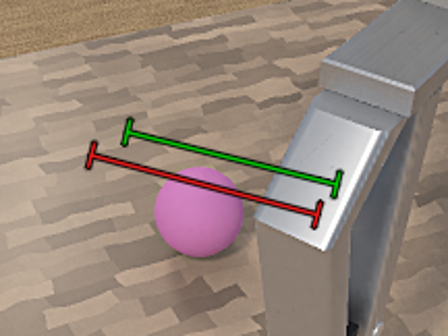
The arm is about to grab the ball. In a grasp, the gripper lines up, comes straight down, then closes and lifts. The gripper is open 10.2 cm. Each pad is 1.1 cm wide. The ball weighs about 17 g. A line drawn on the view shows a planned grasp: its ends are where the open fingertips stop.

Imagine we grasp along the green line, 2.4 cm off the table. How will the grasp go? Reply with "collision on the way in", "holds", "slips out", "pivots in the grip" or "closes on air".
closes on air
